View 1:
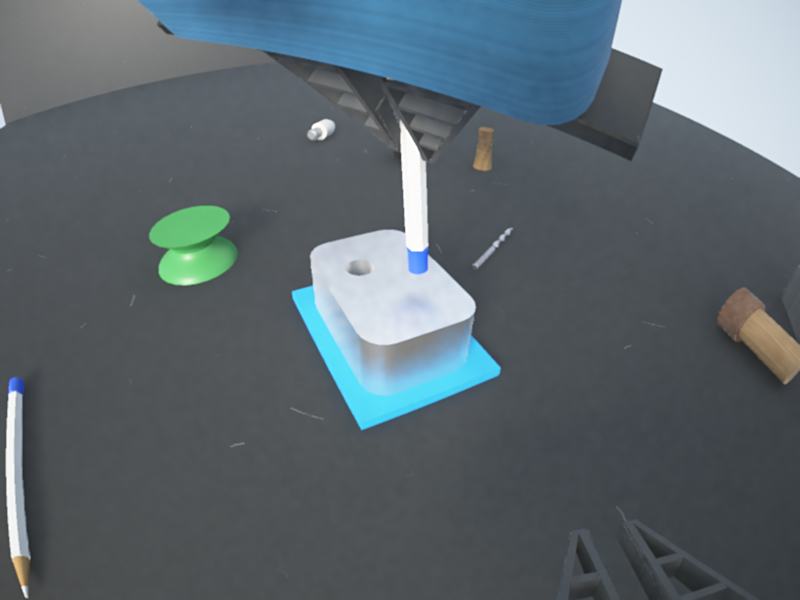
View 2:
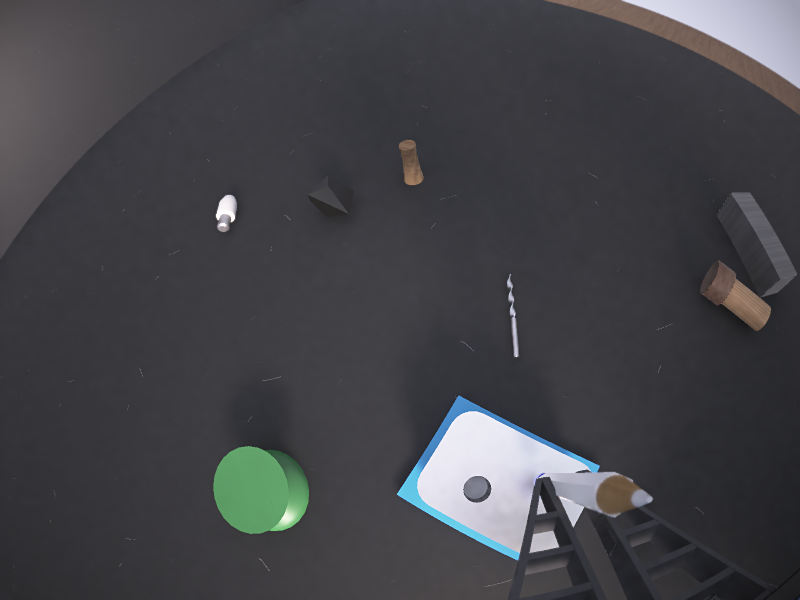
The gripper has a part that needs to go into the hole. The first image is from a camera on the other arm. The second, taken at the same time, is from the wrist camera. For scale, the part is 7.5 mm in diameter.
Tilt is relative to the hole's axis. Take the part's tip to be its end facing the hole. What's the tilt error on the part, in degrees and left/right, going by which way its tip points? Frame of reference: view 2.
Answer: 5° right

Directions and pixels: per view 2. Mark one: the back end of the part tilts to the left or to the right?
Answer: left

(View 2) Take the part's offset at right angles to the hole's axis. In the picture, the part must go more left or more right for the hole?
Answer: More left

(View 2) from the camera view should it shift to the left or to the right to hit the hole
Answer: to the left

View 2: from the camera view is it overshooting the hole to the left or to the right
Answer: to the right

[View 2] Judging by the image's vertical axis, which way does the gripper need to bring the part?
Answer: Down

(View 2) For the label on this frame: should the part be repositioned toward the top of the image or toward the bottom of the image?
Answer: Bottom

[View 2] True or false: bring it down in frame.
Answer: True
